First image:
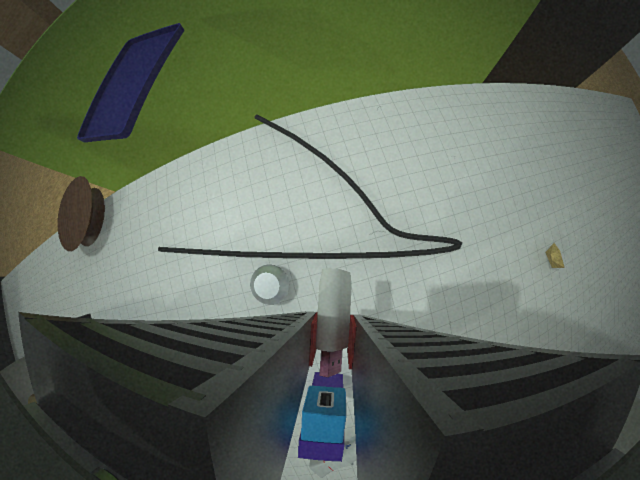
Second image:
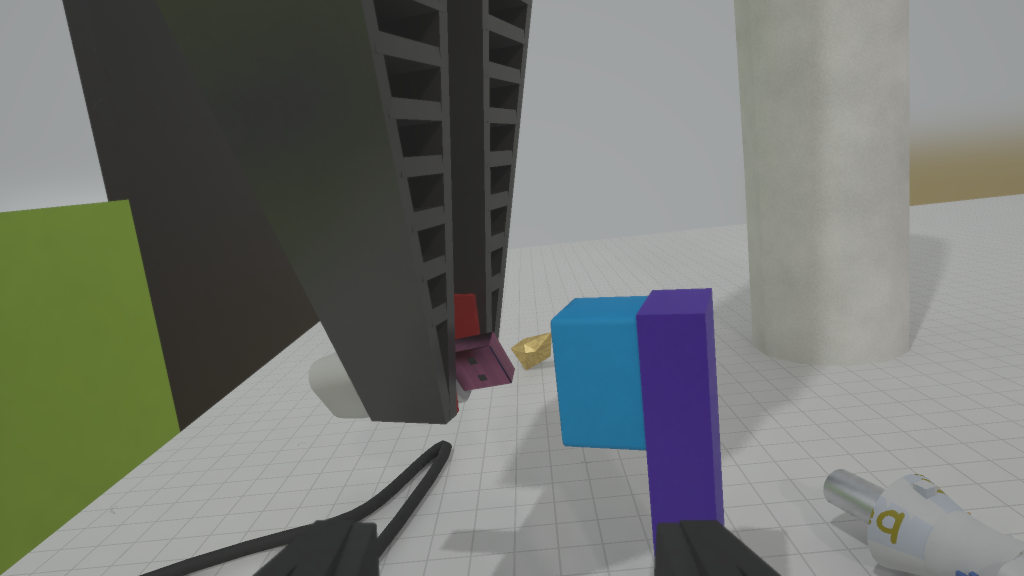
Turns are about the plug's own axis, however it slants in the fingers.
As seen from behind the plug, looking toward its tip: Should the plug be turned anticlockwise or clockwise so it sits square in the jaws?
anticlockwise
